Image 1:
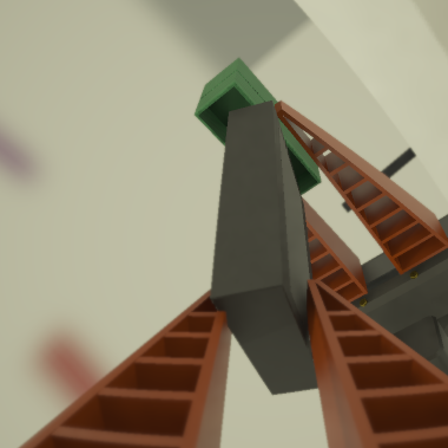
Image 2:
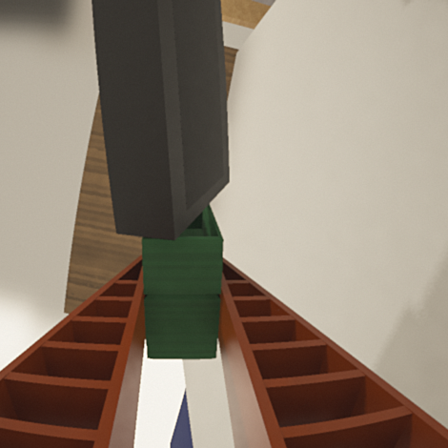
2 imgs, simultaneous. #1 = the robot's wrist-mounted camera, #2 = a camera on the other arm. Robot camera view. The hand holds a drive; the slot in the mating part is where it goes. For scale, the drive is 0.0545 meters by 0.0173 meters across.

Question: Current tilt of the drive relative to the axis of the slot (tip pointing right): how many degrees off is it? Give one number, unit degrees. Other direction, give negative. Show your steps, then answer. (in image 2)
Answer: Tip at (183, 203)
50 mm back along its center line: (172, 46)
If it were straight, that would be at (183, 48)
The difference has a component of 11.0 px left
At about 3.31 px/mm, that's 11.0 / 3.31 = 3.3 mm
Its rear end leans asin(3.3 / 50) = 4° that way, so its tip points right
=> 4

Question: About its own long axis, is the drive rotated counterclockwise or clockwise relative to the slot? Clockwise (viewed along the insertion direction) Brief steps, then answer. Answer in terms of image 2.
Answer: Across its tip, its midline runs from (158, 202) to (208, 205)
Matched to the slot, that would run from (156, 205) to (209, 202)
So it's rolled about 23° clockwise
=> Clockwise

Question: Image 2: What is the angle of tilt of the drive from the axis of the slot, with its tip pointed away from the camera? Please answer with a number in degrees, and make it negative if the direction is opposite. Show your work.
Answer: If it were straight, the drive would be seen about 77° from end-on
It's seen about 71° from end-on
Its rear end leans 77 - 71 = 6° towards the camera, so its tip points away from the camera
=> 6

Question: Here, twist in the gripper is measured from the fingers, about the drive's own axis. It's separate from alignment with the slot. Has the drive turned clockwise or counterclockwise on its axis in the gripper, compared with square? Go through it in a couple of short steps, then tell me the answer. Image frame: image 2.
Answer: Across its tip, its midline runs from (158, 202) to (208, 205)
Square in the fingers, that would run from (162, 200) to (205, 208)
So it's rolled about 16° counterclockwise
=> Counterclockwise

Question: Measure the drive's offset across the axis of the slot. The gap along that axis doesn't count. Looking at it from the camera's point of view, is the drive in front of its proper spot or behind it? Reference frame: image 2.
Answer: front

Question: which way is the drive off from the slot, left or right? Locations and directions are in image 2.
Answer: right

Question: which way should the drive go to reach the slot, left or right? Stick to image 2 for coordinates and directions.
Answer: left
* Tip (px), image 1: (269, 161)
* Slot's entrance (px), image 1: (260, 149)
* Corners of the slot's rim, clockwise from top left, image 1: (198, 115), (234, 86), (317, 182), (283, 204)
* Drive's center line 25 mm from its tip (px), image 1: (271, 199)
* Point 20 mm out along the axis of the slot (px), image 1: (260, 172)
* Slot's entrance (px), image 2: (181, 209)
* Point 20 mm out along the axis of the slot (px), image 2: (181, 151)
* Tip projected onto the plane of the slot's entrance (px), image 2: (182, 214)
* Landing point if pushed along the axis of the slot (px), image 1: (269, 157)
